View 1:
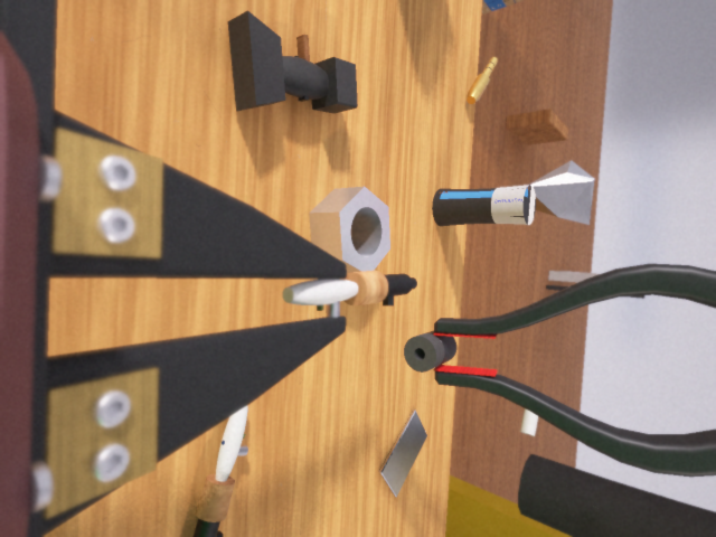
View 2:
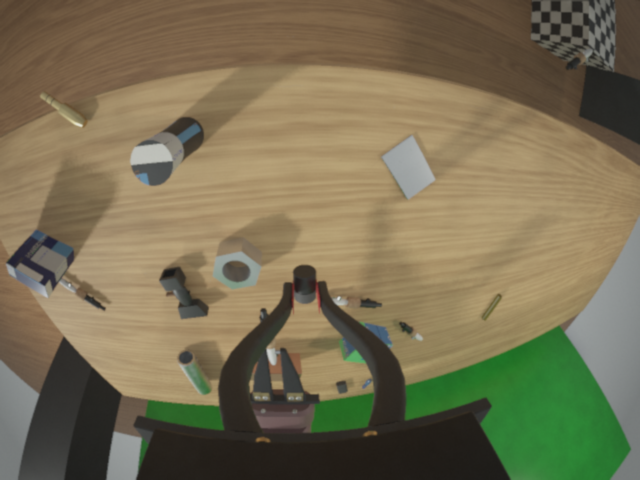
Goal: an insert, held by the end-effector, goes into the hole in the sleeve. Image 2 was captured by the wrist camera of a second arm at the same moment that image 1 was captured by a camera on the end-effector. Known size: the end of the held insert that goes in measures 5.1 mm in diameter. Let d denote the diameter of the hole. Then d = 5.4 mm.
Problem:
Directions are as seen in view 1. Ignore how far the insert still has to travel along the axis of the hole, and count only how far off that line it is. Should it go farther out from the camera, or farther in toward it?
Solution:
Farther out from the camera, 11.2 mm.

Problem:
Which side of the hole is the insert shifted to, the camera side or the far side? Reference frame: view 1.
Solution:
The camera side, 11.2 mm.

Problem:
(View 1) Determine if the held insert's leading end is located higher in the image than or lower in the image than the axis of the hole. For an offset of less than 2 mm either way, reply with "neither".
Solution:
Higher

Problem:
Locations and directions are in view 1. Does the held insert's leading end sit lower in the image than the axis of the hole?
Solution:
No
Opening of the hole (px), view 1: (419, 354)
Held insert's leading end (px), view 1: (412, 283)
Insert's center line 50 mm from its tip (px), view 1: (341, 290)
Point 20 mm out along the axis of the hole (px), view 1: (397, 362)
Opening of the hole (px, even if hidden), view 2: (305, 296)
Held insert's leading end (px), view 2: (263, 309)
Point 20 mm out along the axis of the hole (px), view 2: (305, 314)
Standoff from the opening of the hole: 11.0 mm
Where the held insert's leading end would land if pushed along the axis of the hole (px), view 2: (261, 299)
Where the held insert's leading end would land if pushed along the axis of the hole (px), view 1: (423, 282)
